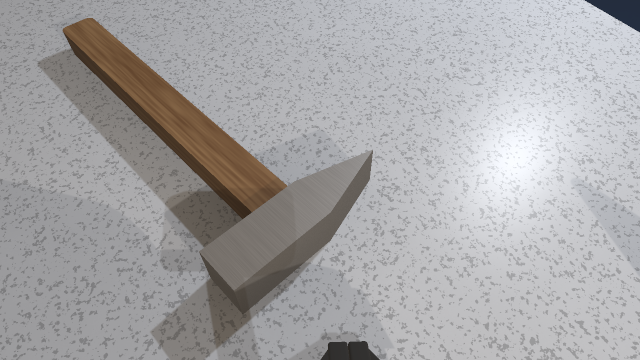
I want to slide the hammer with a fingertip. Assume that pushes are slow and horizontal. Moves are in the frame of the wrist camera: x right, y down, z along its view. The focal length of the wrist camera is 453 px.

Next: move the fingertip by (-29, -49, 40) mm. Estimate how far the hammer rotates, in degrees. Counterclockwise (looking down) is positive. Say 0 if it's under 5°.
0
